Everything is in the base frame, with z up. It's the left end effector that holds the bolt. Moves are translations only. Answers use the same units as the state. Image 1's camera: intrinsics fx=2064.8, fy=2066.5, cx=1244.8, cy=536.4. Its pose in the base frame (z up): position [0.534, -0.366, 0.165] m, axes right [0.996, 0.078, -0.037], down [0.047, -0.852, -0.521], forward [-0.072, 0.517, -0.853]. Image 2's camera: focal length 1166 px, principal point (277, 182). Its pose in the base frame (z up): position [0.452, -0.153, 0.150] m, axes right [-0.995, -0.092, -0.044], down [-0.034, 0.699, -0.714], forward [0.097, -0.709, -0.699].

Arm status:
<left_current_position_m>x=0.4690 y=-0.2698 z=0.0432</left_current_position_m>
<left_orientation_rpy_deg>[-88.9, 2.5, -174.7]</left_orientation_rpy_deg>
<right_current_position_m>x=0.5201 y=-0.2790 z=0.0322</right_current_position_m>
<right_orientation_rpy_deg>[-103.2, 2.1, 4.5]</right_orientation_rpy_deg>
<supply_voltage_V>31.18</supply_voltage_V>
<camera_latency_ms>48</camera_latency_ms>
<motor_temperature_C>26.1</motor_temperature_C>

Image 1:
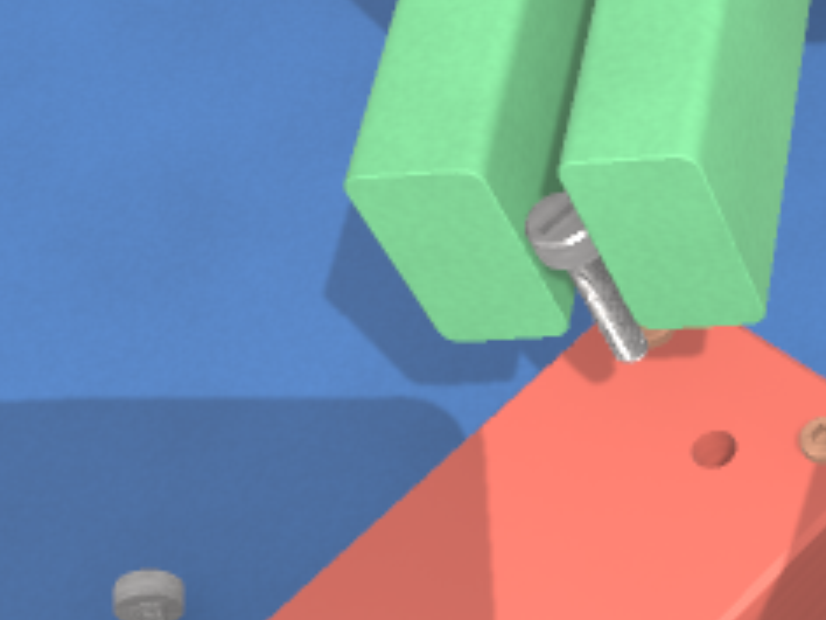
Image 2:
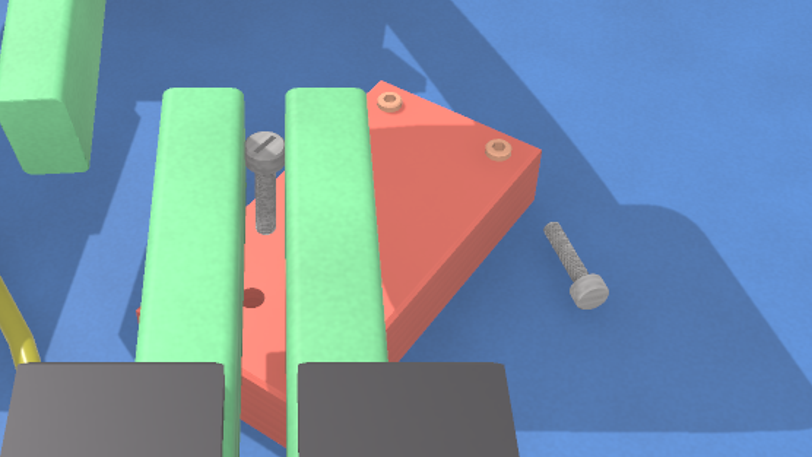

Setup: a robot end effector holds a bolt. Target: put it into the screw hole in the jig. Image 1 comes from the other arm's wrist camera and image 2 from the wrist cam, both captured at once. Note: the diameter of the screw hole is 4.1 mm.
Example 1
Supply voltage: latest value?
31.18 V

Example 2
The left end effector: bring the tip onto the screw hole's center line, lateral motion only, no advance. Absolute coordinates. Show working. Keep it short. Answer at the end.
Now at x=0.4690 y=-0.2698 z=0.0432
Move by x=0.0029 y=0.0004 z=0.0000
x: 0.4690 + 0.0029 = 0.4719
y: -0.2698 + 0.0004 = -0.2694
z: 0.0432 + 0.0000 = 0.0432
=> x=0.4719 y=-0.2694 z=0.0432
